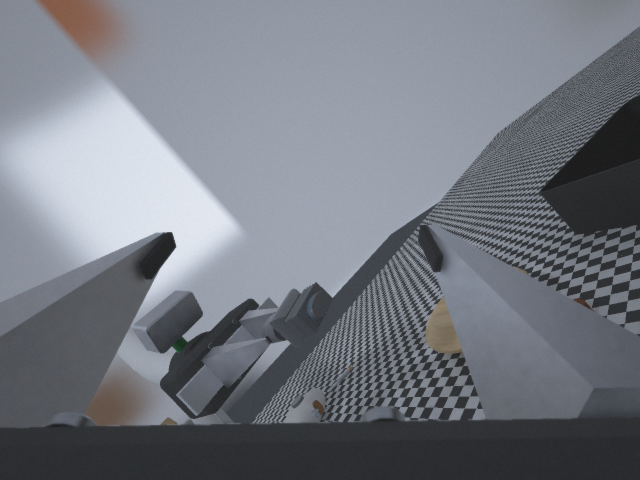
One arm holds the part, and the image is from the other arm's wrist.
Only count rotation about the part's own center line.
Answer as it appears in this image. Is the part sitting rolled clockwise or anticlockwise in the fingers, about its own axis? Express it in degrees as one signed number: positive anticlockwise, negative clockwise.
6.6

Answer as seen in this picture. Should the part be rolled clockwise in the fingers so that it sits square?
Yes
